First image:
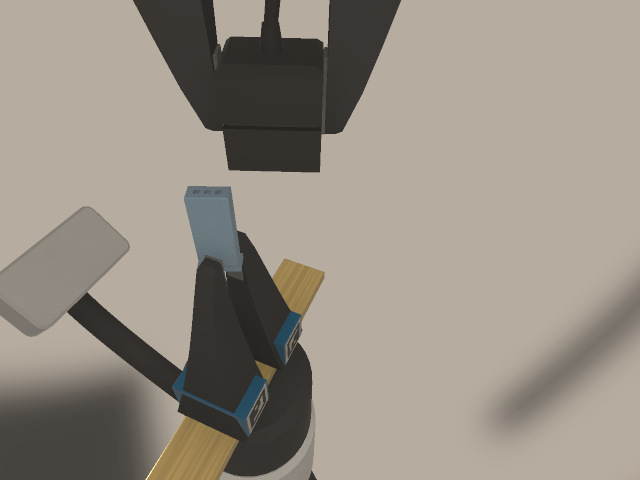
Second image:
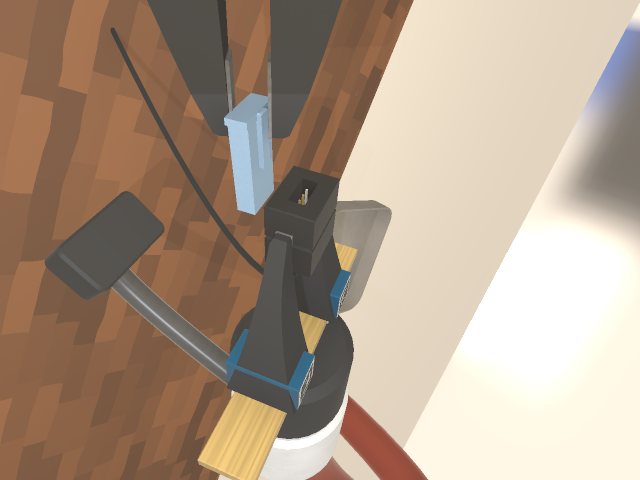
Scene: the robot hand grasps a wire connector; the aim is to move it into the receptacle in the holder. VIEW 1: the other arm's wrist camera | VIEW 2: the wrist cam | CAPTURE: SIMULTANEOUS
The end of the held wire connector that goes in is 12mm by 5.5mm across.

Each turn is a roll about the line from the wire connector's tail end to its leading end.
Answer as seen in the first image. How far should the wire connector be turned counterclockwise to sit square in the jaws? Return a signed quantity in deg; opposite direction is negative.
-23.0
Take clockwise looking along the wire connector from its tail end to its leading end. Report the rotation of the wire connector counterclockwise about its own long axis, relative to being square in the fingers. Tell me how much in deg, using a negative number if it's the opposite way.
-23.0
